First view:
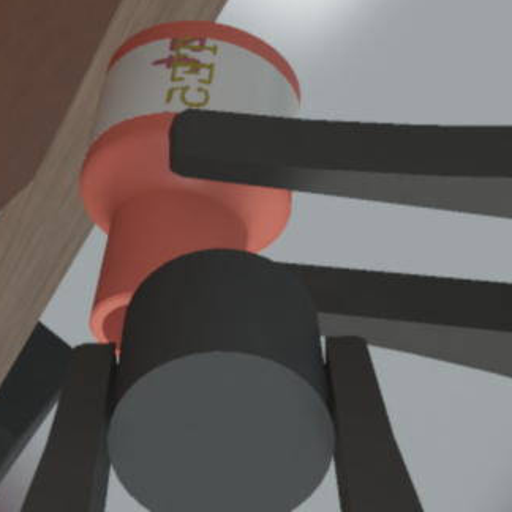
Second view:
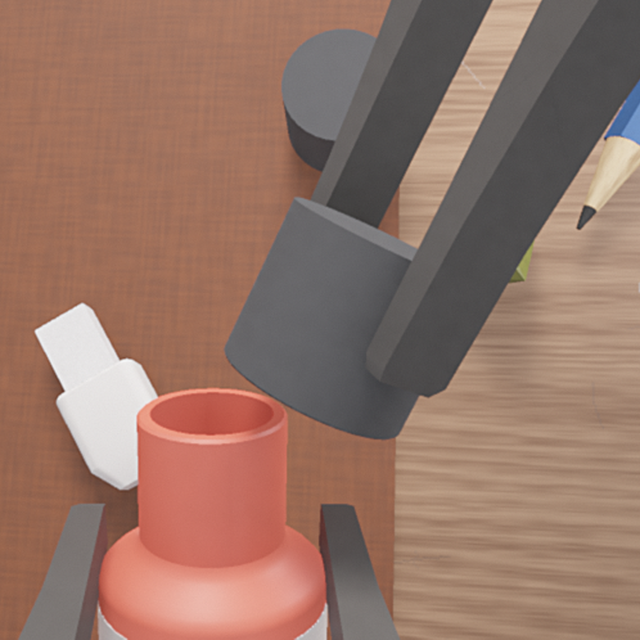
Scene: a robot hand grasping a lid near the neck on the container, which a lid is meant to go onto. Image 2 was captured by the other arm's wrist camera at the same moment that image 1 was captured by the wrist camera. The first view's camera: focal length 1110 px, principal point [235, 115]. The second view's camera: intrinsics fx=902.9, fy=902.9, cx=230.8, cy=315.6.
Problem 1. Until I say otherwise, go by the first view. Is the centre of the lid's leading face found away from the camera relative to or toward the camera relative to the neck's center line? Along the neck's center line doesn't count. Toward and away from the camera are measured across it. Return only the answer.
toward

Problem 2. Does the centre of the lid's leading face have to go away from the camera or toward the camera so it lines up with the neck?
away

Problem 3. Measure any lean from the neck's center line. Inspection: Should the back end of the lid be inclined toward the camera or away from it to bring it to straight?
The back end should be inclined 24° away from the camera.

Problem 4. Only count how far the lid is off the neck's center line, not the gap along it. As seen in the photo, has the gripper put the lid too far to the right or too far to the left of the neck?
It has put it too far to the right.

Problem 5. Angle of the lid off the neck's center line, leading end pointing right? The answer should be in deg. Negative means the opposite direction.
-4
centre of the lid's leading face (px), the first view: [221, 331]
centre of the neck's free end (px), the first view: [162, 335]
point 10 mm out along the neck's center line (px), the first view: [151, 399]
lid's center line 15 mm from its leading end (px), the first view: [221, 406]
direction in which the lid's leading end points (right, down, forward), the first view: [-0.01, -0.41, 0.91]
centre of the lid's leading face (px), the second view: [311, 389]
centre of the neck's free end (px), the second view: [211, 412]
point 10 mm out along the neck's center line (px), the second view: [211, 342]
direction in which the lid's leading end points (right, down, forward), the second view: [-0.41, 0.89, 0.22]
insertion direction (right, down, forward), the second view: [0.00, 0.97, 0.25]
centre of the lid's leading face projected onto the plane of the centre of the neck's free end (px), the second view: [310, 427]
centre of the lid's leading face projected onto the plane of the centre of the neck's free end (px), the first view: [225, 297]
